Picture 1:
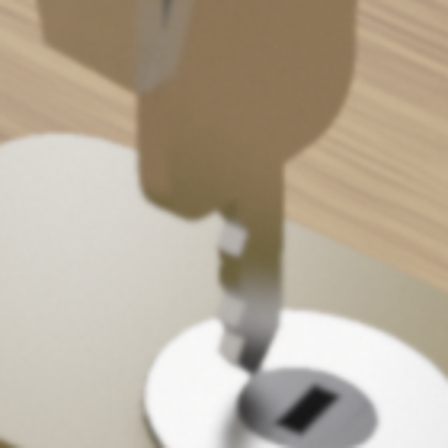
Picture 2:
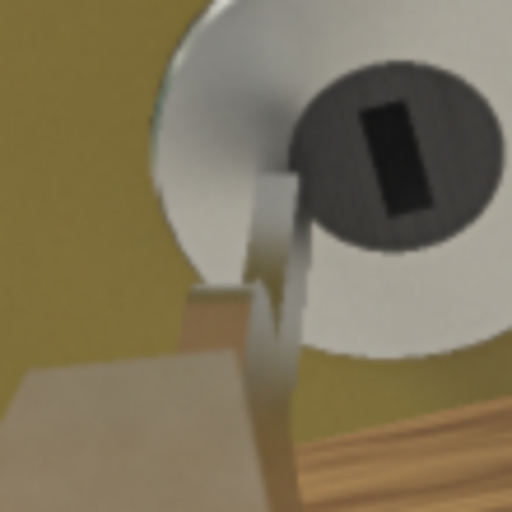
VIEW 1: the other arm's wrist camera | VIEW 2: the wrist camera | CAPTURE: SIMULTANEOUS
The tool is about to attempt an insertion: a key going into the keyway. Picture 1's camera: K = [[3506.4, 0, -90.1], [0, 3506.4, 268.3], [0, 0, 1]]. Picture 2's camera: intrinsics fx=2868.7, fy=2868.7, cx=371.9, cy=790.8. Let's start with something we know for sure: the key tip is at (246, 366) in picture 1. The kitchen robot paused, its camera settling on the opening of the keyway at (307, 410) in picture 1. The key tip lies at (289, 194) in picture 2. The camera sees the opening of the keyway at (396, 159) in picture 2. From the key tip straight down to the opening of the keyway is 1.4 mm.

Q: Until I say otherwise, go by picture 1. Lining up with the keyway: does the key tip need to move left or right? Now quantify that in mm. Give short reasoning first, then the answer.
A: Leading end at (246, 366), keyway at (307, 410)
Gap along the axis ≈ 1.4 mm
Pushed straight in, it lands at (244, 378)
Its miss has a component of 67.8 px left
Scale that way ≈ 11.08 px/mm
Offset = 67.8 / 11.08 = 6.1 mm
Final answer: 6.1 mm right
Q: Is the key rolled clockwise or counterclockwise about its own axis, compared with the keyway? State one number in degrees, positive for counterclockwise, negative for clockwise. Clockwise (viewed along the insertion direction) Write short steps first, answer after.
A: Across its leading end, its midline runs from (236, 361) to (257, 372)
Matched to the keyway, that would run from (234, 362) to (258, 371)
So it's rolled about 9° clockwise
Final answer: -9
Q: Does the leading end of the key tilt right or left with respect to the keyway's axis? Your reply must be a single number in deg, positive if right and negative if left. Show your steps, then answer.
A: Leading end at (246, 366)
30 mm back along its center line: (249, 88)
If it were straight, that would be at (298, 93)
The difference has a component of 49.3 px left
At about 11.68 px/mm, that's 49.3 / 11.68 = 4.2 mm
Its rear end leans asin(4.2 / 30) = 8° that way, so its leading end points right
Final answer: 8
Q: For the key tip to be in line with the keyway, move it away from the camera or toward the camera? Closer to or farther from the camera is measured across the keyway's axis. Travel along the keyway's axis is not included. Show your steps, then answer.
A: Picture 1: leading end at (246, 366), keyway at (307, 410)
Picture 2: leading end at (289, 194), keyway at (396, 159)
Let g be the gap along the axis, d the offset away from picture 1's camera, and s the offset to the right in picture 1
s ≈ -6.1 mm
In picture 1 it looks 2.8 mm out along the axis: 0.79 g + 0.61 d + 0.01 s = 2.8
In picture 2 it looks 1.3 mm out along the axis: 0.52 g - 0.74 d - 0.44 s = 1.3
Solving: g = 1.4 mm, d = 2.9 mm
Final answer: Toward
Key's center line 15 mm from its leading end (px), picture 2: (268, 353)
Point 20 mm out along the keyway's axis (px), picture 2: (416, 348)
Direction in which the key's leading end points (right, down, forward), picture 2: [0.06, -0.75, 0.66]
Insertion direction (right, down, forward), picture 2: [-0.05, -0.69, 0.73]
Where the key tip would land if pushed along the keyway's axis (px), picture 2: (288, 182)
